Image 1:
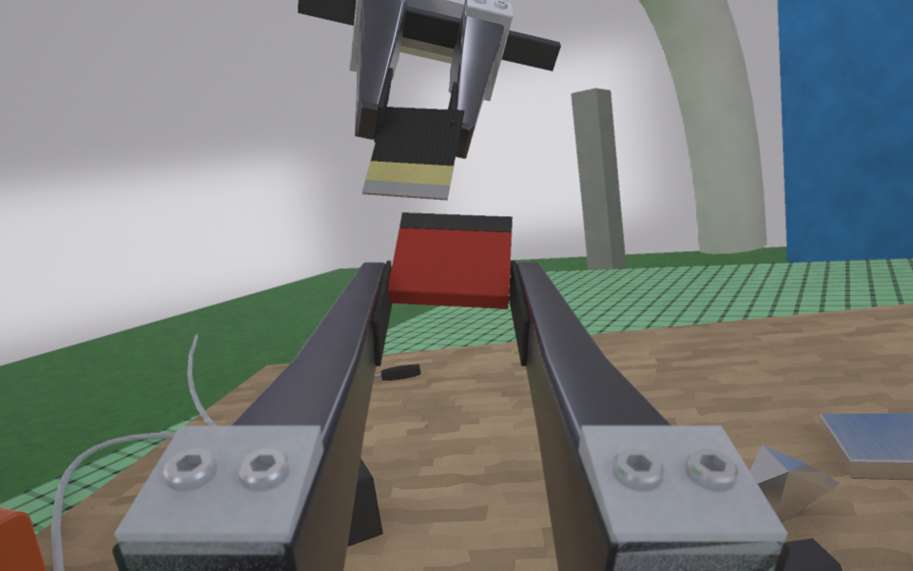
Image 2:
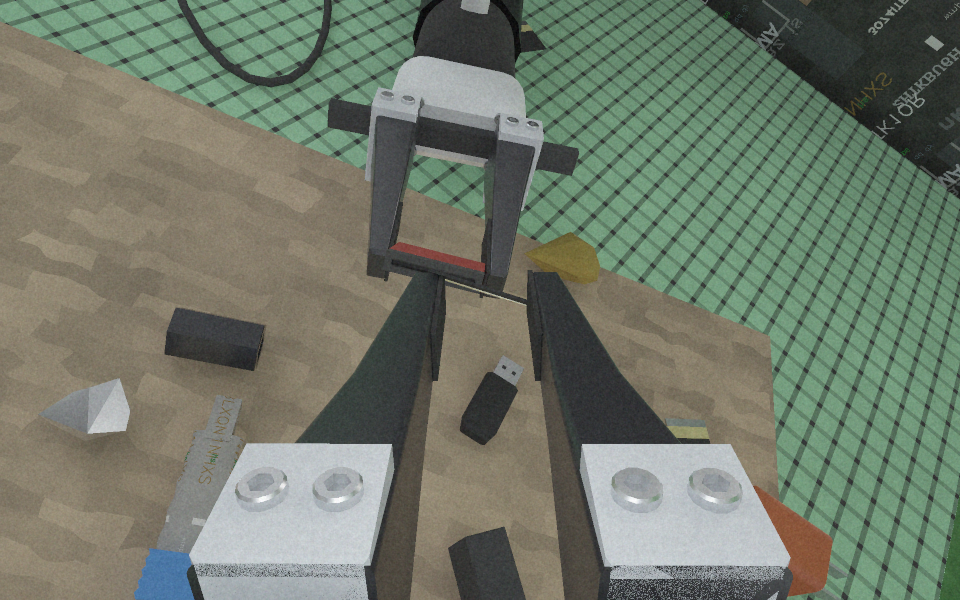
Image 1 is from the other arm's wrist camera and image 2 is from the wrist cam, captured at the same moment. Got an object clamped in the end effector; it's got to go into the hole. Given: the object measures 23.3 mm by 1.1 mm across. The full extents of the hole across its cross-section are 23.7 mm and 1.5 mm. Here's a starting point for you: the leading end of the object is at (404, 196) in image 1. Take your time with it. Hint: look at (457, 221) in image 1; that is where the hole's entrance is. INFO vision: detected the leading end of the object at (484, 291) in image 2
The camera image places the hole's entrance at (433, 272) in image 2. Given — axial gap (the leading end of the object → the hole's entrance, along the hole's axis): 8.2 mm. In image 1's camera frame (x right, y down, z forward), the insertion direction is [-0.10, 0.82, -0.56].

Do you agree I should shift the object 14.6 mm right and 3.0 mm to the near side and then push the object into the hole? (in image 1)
Not yet. Swing the object's rear end 3° left and 12° to the far side, pivoting on its leading end. Turn it 3° counterclockwise, as seen from its rear end. Then make that move, and push it straight in.
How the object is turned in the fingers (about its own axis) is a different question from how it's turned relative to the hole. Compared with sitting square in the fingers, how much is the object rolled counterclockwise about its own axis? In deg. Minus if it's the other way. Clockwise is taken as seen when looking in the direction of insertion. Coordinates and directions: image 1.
-18
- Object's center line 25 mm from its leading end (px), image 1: (421, 119)
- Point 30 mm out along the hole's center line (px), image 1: (467, 140)
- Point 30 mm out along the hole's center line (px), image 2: (420, 291)
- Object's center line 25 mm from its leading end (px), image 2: (479, 286)
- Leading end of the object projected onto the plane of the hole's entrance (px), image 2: (484, 286)
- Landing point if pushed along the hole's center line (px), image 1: (399, 220)
